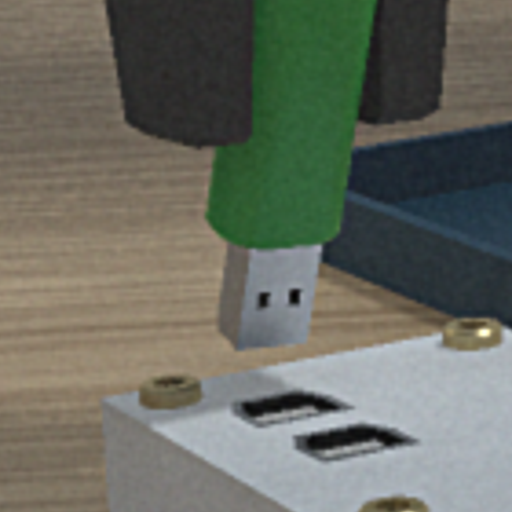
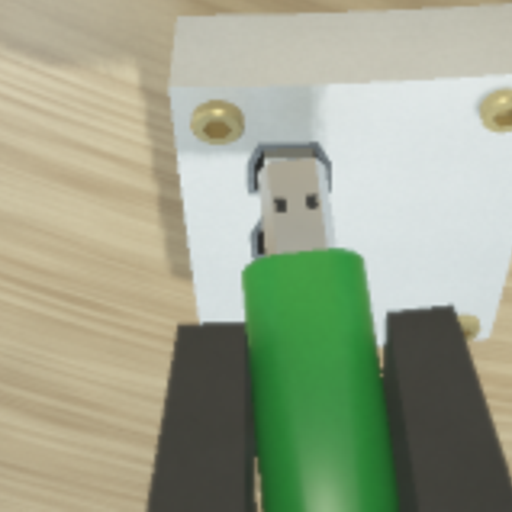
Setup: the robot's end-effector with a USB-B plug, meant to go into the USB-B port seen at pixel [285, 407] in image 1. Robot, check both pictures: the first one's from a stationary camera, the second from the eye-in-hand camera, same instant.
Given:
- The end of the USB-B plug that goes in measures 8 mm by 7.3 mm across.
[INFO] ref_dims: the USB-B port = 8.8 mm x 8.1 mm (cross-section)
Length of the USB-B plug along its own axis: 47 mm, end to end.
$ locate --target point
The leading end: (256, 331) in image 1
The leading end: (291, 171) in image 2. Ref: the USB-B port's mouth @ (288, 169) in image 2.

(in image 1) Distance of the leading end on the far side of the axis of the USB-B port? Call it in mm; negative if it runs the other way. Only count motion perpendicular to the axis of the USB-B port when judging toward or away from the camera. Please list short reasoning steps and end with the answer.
Image 1: leading end at (256, 331), USB-B port at (285, 407)
Image 2: leading end at (291, 171), USB-B port at (288, 169)
Let g be the gap along the axis, d the offset away from image 1's camera, and s the offset to the right in image 1
s ≈ -2.5 mm
In image 1 it looks 7.9 mm out along the axis: 0.96 g + 0.27 d = 7.9
In image 2 it looks 0.3 mm out along the axis: 0.76 g - 0.6 d + 0.26 s = 0.3
Solving: g = 6.4 mm, d = 6.5 mm
Final answer: 6.5
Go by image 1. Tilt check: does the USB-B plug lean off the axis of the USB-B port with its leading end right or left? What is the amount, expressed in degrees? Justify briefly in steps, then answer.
Leading end at (256, 331)
30 mm back along its center line: (296, 65)
If it were straight, that would be at (236, 43)
The difference has a component of 57.7 px right
At about 9.98 px/mm, that's 57.7 / 9.98 = 5.8 mm
Its rear end leans asin(5.8 / 30) = 11° that way, so its leading end points left
Final answer: 11° left
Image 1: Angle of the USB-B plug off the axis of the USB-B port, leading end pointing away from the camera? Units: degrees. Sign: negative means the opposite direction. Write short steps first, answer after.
If it were straight, the USB-B plug would be seen about 75° from end-on
It's seen about 63° from end-on
Its rear end leans 75 - 63 = 12° closer to the camera, so its leading end points farther from the camera
Final answer: 12
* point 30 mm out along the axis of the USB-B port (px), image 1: (266, 116)
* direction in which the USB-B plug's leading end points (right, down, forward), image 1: [-0.15, 0.92, 0.35]
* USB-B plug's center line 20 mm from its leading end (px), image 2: (310, 330)
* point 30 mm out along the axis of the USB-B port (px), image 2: (291, 371)
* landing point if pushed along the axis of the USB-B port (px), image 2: (290, 132)
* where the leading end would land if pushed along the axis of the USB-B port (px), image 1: (260, 391)
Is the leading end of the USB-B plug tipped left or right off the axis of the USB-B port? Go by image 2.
left
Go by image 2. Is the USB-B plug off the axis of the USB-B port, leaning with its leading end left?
yes
